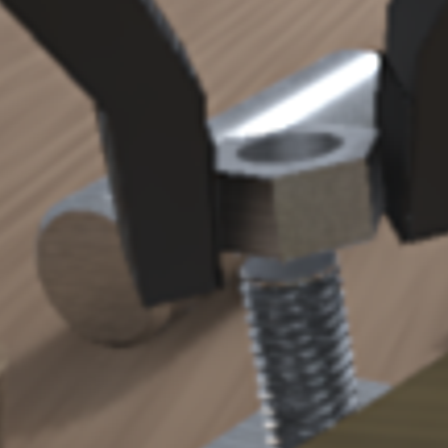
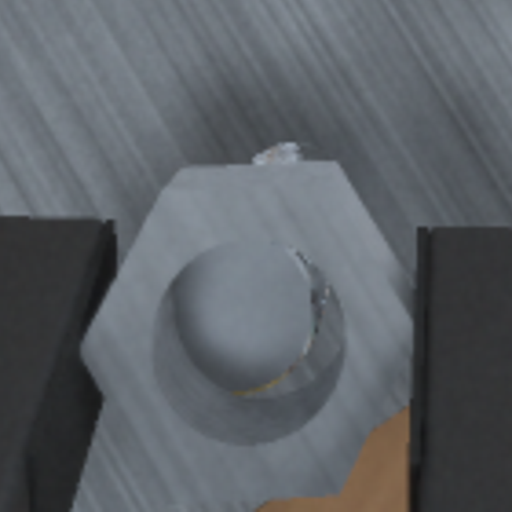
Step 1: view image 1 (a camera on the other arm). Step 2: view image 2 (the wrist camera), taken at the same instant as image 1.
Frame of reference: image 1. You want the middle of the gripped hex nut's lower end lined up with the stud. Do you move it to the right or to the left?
left
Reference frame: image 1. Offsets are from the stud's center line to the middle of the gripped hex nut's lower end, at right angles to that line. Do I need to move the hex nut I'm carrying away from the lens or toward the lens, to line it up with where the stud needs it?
I need to move it toward the lens.
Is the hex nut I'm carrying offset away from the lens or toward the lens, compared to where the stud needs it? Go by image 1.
It's offset away from the lens.
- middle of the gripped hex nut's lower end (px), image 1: [299, 229]
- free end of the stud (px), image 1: [289, 261]
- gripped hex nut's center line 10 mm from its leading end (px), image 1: [290, 149]
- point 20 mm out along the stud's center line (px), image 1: [265, 98]
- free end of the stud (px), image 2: [238, 312]
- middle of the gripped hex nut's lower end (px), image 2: [263, 303]
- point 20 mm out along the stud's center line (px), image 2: [195, 397]
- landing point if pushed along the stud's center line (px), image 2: [267, 292]
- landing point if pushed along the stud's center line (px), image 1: [303, 253]
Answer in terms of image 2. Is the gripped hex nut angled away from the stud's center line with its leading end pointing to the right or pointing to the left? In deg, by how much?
left, 1 degree
